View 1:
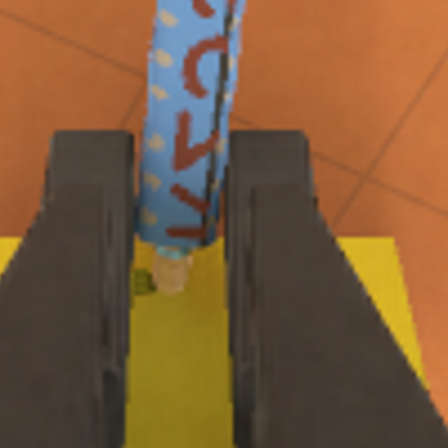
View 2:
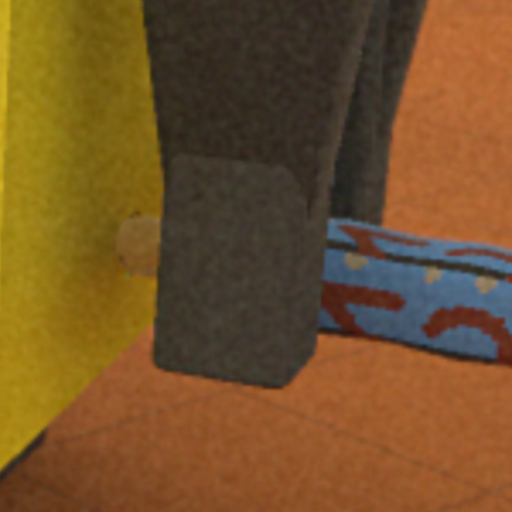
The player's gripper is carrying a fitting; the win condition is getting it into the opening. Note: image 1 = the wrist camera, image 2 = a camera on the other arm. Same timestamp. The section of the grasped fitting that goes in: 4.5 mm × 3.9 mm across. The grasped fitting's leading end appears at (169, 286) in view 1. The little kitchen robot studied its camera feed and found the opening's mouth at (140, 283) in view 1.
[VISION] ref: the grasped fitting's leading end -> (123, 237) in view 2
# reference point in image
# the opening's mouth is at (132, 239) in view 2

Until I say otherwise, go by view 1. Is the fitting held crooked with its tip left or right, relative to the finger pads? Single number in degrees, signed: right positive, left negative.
-5
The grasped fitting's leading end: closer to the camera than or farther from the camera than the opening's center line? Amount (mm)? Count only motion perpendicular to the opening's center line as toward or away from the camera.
closer, 1 mm
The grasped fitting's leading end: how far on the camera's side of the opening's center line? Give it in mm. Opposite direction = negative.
1
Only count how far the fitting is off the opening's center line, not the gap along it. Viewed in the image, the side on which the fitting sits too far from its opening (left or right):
Right
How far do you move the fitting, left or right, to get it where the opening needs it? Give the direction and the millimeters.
3 mm left
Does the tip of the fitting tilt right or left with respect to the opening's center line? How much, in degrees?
left, 5 deg
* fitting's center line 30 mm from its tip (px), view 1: (195, 39)
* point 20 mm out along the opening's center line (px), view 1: (138, 123)
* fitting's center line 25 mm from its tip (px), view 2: (440, 296)
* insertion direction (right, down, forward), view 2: [-0.91, -0.18, 0.37]
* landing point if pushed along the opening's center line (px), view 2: (119, 237)
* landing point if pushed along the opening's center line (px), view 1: (169, 288)
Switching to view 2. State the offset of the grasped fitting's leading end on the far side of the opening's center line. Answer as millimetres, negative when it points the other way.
-3
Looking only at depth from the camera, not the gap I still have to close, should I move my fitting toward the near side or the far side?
Toward the far side.
